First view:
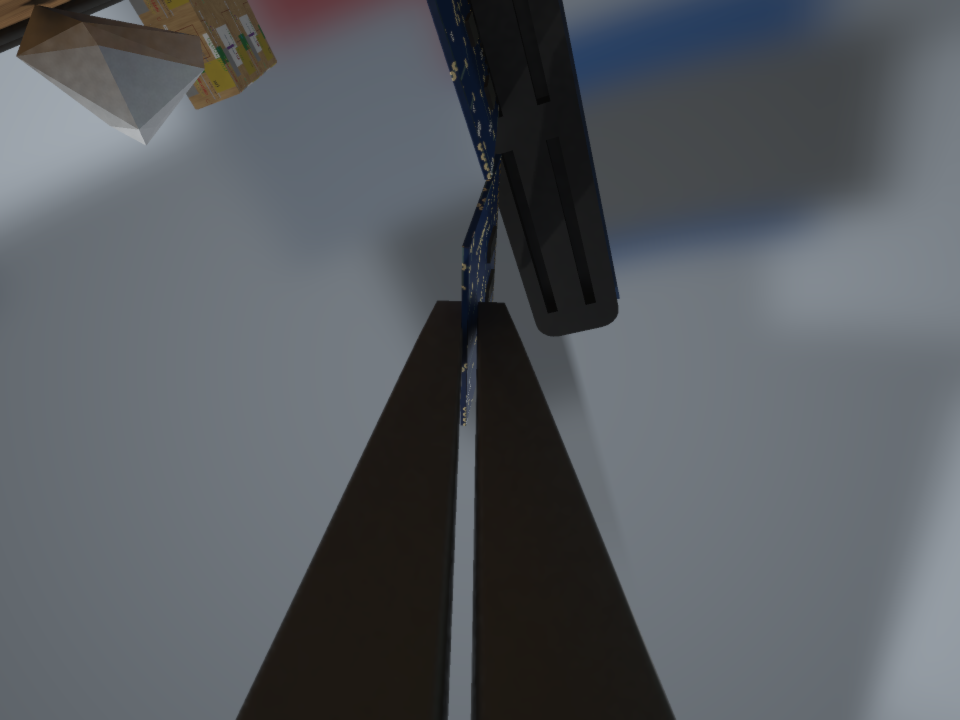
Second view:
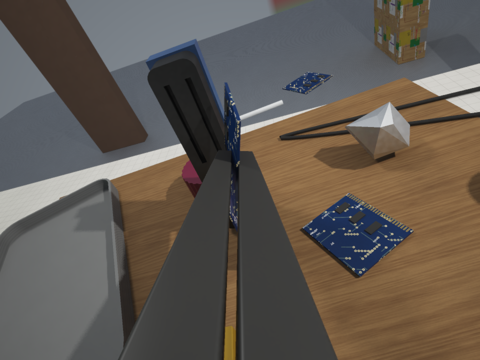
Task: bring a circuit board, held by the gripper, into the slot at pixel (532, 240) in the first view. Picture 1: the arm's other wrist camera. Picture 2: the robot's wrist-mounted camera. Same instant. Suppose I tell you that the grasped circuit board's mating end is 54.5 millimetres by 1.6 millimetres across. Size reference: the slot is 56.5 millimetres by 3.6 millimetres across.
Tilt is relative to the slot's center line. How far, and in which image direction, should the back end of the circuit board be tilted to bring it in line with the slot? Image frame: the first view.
6° to the right
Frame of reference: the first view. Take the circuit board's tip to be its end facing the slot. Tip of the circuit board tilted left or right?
Right
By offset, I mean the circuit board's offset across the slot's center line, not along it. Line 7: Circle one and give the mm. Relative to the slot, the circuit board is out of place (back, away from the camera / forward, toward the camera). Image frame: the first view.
Forward, toward the camera, 2 mm
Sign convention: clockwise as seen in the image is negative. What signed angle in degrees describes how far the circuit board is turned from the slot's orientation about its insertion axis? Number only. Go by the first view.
-20
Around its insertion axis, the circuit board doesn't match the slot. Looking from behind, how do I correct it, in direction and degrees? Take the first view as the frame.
Counter-clockwise by 20°
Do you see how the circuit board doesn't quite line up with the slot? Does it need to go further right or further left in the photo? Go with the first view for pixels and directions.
It needs to go further right.
